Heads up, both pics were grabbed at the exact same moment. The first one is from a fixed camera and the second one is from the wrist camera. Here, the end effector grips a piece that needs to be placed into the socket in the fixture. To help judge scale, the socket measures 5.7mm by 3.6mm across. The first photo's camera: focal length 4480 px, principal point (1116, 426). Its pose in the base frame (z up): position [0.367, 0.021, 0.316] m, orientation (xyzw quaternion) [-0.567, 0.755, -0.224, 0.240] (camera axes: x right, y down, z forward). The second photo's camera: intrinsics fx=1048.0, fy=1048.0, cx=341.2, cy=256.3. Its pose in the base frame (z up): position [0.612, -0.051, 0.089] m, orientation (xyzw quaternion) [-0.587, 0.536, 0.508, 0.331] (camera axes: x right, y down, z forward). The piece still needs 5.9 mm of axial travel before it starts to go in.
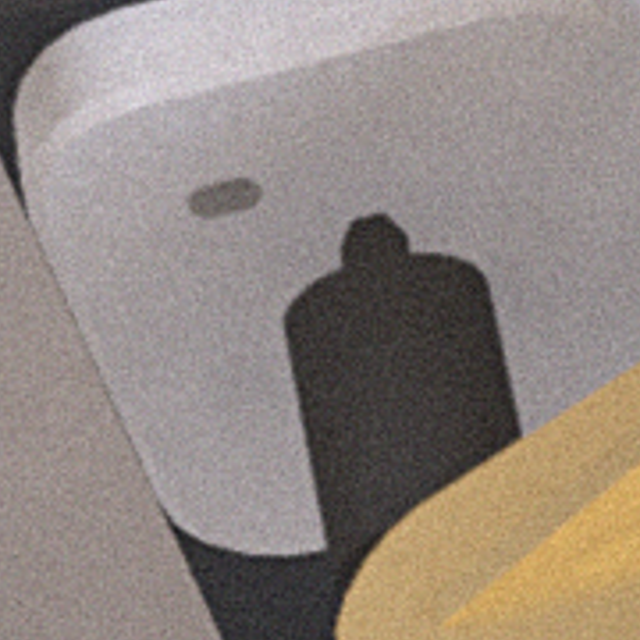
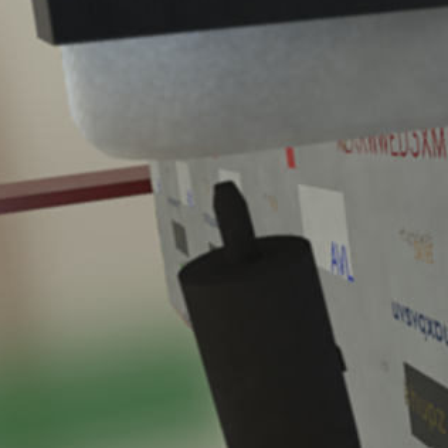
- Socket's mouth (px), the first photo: (224, 198)
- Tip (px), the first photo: (369, 222)
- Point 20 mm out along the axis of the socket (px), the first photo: (257, 398)
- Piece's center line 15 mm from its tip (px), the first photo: (404, 389)
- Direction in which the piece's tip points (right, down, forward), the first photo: [-0.25, -0.83, 0.50]
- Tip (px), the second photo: (224, 184)
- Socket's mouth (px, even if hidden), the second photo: (197, 115)
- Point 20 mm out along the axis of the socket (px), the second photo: (220, 299)
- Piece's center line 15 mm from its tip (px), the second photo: (262, 326)
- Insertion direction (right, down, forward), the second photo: [-0.09, -0.97, -0.24]
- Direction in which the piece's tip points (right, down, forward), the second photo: [-0.22, -0.93, -0.28]
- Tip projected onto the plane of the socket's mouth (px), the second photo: (216, 123)
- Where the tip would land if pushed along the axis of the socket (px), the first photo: (358, 165)

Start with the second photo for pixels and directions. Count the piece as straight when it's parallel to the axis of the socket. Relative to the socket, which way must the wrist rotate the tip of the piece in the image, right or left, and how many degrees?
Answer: Right, 8 degrees

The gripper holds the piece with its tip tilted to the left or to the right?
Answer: The tip is tilted to the left.

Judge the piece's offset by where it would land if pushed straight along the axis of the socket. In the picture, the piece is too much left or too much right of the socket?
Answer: Too much right

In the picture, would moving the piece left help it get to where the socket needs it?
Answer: Yes

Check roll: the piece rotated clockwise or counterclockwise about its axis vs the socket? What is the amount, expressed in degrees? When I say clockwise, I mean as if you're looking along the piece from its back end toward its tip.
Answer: 1° counterclockwise

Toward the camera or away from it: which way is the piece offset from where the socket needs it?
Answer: Toward

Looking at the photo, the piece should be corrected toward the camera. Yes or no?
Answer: No

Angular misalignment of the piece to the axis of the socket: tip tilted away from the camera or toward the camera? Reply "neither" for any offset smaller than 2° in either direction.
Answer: neither

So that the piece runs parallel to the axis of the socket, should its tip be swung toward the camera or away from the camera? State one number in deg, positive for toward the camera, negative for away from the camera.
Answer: -1
